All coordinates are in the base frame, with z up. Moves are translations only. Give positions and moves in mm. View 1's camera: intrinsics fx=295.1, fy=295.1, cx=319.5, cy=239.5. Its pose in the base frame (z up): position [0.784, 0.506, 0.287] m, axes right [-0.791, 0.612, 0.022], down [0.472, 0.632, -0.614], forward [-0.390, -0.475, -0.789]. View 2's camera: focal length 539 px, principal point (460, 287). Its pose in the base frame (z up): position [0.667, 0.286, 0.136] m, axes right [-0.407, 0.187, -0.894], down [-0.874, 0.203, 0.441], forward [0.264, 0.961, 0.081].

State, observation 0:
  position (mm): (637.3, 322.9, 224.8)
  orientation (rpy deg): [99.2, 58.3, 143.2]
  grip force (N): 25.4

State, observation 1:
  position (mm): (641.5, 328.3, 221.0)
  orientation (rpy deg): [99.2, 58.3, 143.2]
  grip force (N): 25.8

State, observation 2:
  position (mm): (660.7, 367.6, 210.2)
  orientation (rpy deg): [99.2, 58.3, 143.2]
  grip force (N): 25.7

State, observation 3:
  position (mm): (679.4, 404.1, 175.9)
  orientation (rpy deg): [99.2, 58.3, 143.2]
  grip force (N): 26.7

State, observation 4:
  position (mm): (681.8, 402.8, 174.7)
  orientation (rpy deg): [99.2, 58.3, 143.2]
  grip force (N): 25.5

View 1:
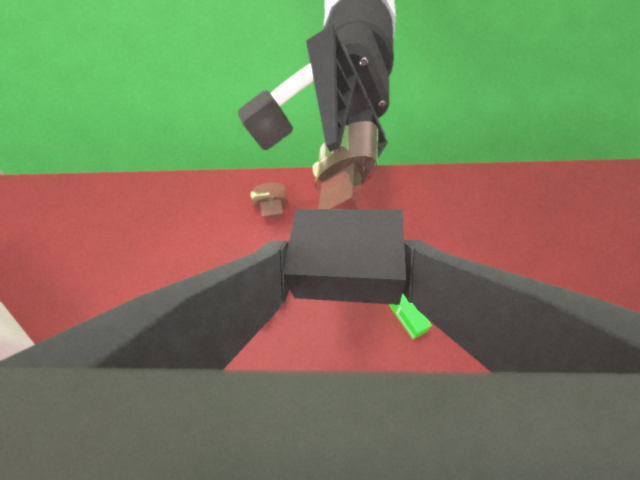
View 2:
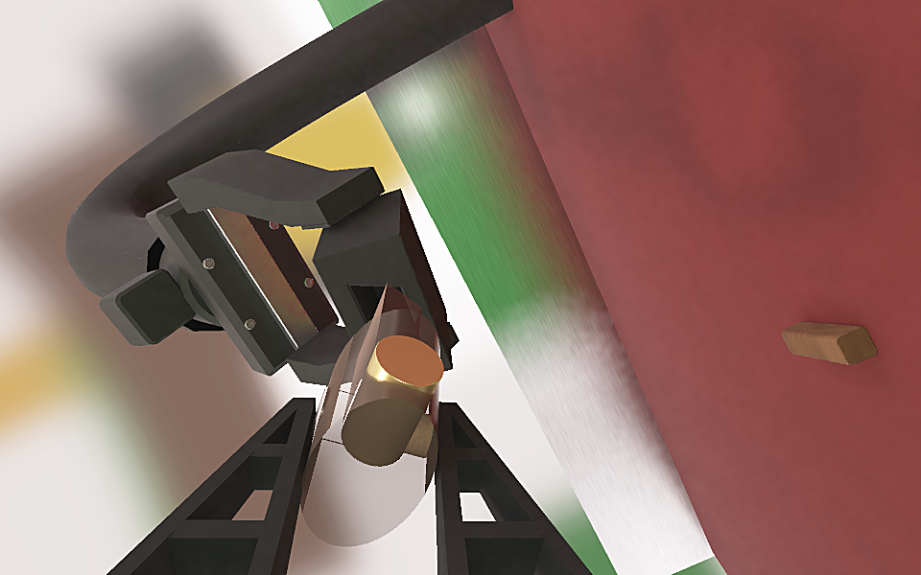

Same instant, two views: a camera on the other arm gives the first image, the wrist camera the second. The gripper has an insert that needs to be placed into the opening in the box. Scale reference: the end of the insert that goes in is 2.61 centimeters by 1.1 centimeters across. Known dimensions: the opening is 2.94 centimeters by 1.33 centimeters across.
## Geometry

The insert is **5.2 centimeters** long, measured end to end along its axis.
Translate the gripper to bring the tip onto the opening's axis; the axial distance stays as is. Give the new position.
(678.0, 407.0, 178.7)

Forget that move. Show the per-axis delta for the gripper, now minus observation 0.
(44.5, 79.9, -50.1)

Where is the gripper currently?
(681.8, 402.8, 174.7)
